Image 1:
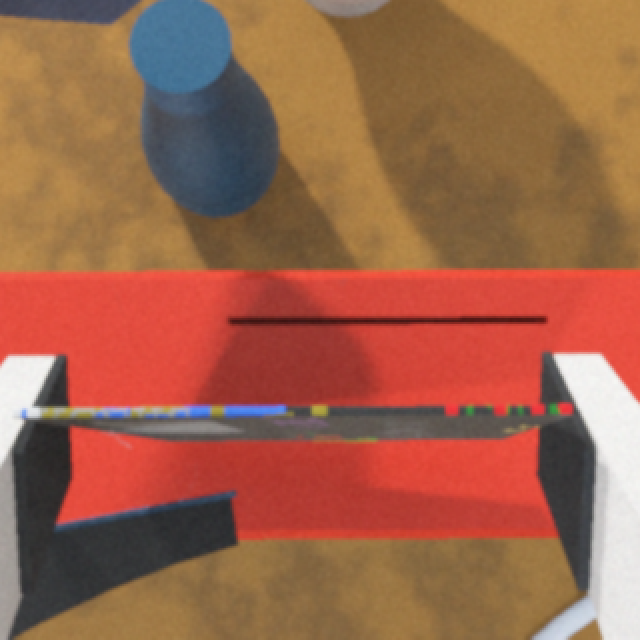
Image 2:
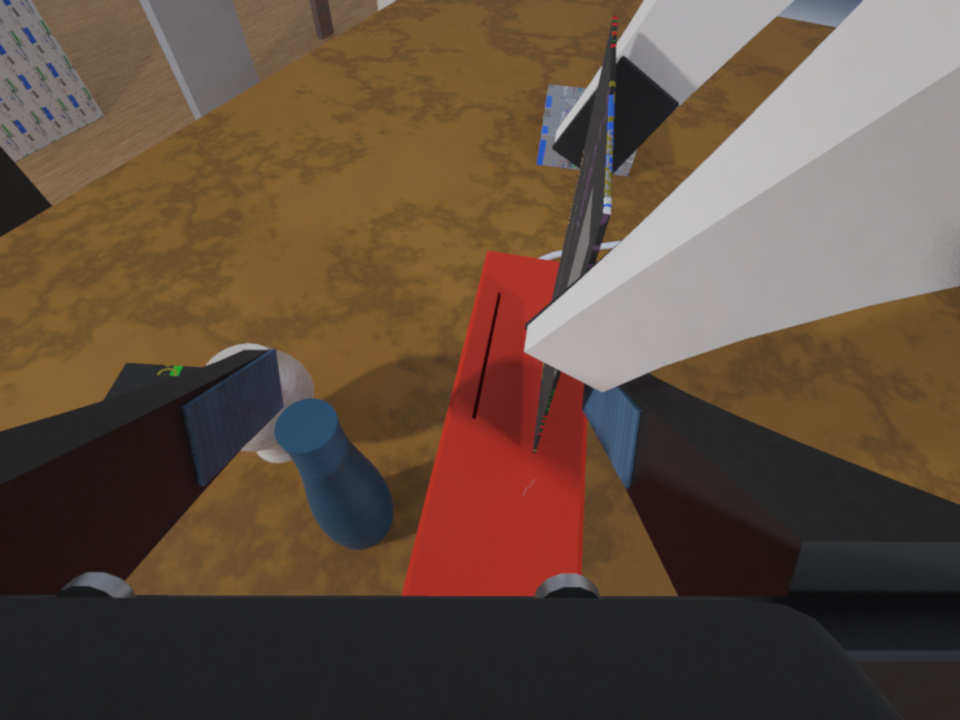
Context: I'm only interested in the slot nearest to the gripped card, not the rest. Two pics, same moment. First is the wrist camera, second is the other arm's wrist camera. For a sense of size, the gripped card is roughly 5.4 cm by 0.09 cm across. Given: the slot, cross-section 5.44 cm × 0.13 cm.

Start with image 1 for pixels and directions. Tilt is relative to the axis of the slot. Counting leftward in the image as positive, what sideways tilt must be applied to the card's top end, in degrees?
-4°

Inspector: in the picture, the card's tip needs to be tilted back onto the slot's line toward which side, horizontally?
Left

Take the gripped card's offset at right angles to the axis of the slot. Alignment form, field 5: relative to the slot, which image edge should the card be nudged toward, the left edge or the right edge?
Right edge

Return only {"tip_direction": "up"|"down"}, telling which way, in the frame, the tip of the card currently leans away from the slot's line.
{"tip_direction": "down"}

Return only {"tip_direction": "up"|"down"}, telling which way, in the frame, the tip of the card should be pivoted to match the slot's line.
{"tip_direction": "up"}

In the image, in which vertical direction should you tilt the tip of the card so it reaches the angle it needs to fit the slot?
Up

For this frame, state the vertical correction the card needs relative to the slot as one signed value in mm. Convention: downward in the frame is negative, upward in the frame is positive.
+19.2 mm

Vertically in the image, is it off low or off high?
Low
